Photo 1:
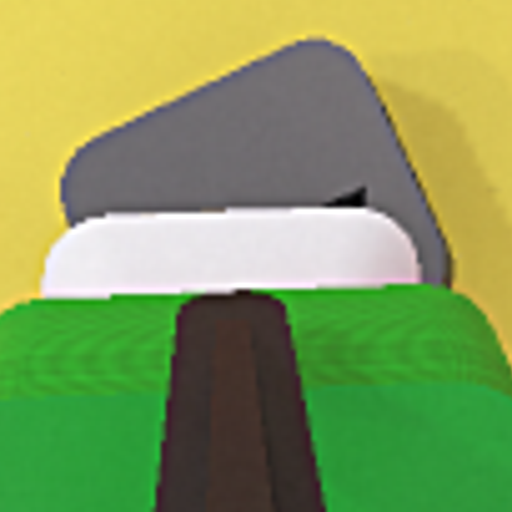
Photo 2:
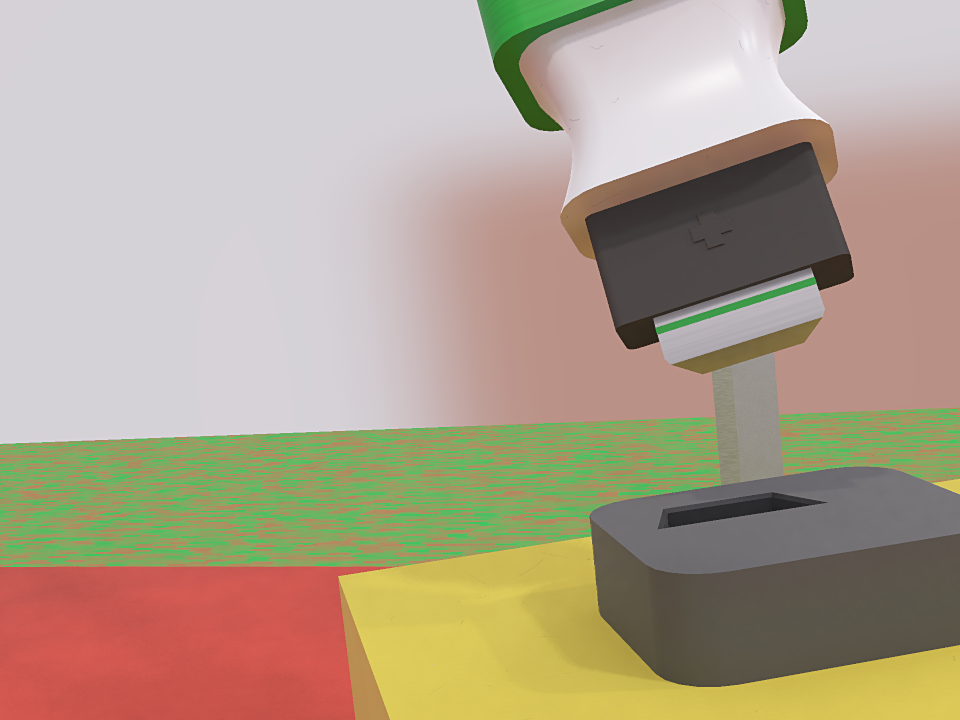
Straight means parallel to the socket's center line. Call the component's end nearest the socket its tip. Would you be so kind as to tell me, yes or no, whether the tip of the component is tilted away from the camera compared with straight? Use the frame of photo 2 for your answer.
No

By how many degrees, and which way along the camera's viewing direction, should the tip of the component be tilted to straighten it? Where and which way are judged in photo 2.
28° away from the camera

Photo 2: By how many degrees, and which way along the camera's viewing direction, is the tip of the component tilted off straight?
28° toward the camera

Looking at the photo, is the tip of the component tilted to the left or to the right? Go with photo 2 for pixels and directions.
To the right.

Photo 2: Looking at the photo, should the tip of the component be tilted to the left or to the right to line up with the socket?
To the left.

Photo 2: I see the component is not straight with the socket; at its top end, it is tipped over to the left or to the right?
It is tipped to the left.

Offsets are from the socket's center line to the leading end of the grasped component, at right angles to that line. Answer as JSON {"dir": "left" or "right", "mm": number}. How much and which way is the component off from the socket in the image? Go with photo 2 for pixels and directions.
{"dir": "right", "mm": 5}
